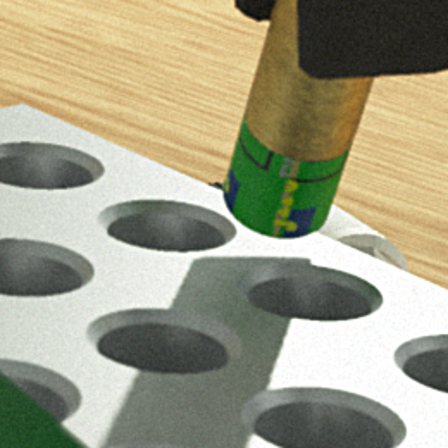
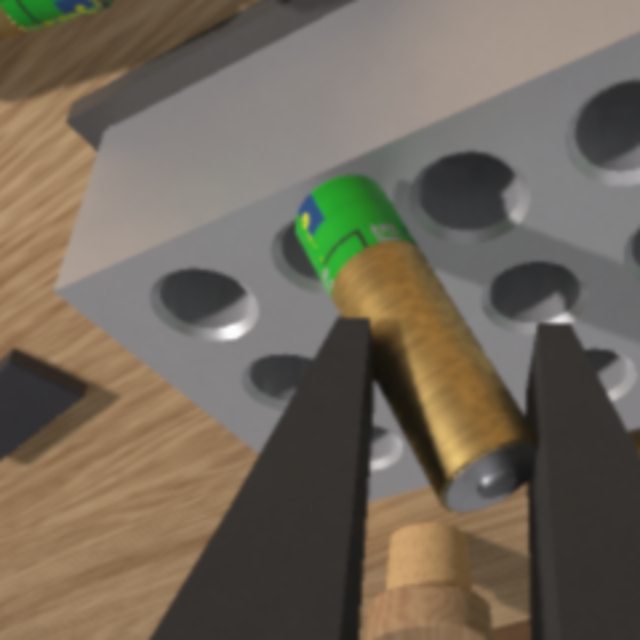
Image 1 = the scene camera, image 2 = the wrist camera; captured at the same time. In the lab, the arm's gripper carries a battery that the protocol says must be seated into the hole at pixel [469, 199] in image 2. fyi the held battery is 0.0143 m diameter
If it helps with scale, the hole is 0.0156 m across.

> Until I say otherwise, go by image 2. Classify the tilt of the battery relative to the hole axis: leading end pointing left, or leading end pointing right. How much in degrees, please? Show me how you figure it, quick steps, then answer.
Leading end at (340, 212)
50 mm back along its center line: (494, 479)
If it were straight, that would be at (316, 509)
The difference has a component of 177.9 px right
At about 8.48 px/mm, that's 177.9 / 8.48 = 21.0 mm
Its rear end leans asin(21.0 / 50) = 25° that way, so its leading end points left
Answer: Left, 25°
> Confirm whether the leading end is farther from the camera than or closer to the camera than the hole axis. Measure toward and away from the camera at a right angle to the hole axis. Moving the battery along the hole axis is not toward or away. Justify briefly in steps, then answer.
Image 2: leading end at (340, 212), hole at (469, 199)
Image 1: leading end at (275, 201), hole at (310, 291)
Let g be the gap along the axis, d the offset away from image 2's camera, and s the offset to the right in image 2
s ≈ -19.3 mm
In image 2 it looks 0.9 mm out along the axis: 0.67 g + 0.74 d + 0.07 s = 0.9
In image 1 it looks 11.0 mm out along the axis: 0.92 g - 0.13 d - 0.37 s = 11.0
Solving: g = 4.1 mm, d = -0.7 mm
Answer: Closer
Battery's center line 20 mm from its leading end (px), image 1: (309, 91)
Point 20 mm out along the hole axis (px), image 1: (328, 139)
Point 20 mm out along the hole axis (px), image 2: (473, 298)
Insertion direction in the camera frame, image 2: [0.00, -0.81, 0.59]
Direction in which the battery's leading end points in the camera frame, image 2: [-0.42, -0.74, 0.52]
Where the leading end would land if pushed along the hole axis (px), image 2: (341, 193)
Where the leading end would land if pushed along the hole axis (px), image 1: (271, 231)
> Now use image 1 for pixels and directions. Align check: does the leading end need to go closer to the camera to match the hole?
Yes
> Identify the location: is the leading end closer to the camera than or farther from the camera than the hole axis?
Farther
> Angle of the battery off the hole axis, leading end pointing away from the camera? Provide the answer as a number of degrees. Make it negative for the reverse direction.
24
